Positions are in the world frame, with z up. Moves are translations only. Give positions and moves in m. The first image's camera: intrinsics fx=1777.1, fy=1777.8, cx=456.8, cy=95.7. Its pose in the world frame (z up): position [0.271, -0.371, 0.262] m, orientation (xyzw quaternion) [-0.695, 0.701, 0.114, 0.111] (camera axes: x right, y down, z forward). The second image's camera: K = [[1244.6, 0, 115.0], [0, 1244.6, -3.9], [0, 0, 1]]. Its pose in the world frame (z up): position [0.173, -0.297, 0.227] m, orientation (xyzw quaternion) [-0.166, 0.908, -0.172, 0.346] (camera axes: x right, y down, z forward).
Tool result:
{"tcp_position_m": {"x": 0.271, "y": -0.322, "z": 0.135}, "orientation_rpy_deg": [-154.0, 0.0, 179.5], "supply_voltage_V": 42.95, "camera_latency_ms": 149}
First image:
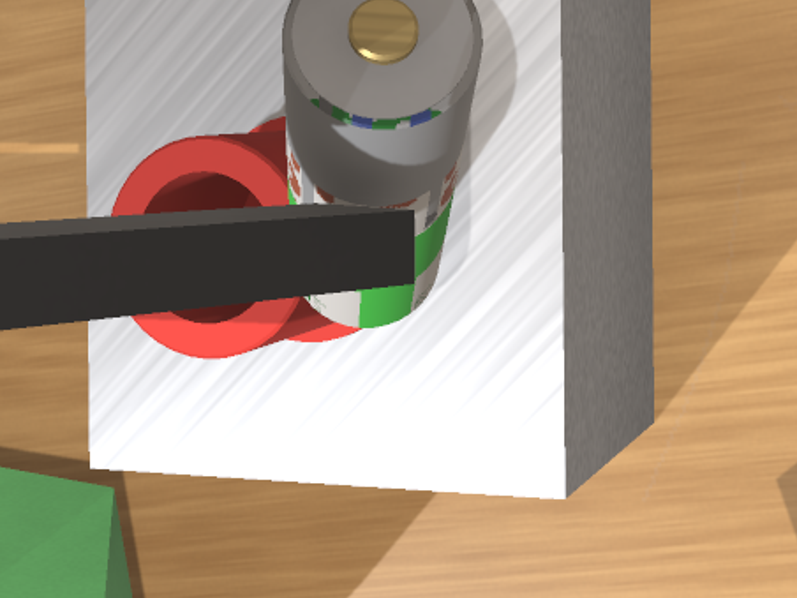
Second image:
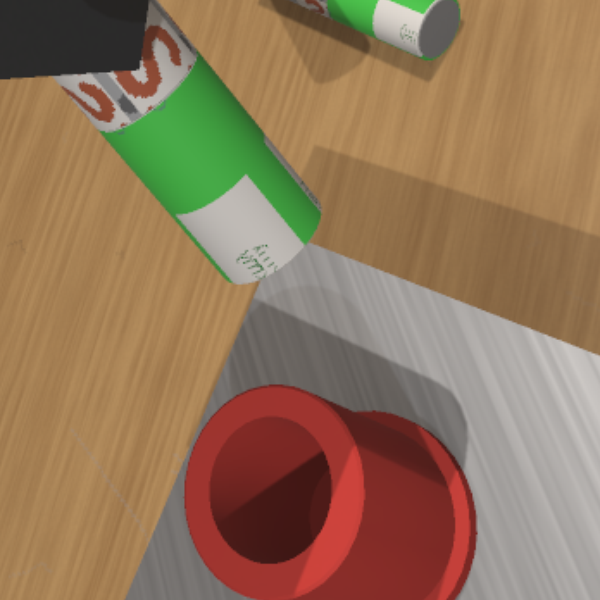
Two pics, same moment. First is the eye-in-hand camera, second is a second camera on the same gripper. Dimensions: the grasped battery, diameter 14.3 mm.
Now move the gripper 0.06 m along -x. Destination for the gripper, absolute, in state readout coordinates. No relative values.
{"x": 0.211, "y": -0.322, "z": 0.135}
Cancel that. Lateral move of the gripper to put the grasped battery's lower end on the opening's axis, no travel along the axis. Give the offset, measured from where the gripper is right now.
{"x": -0.001, "y": 0.027, "z": 0.000}
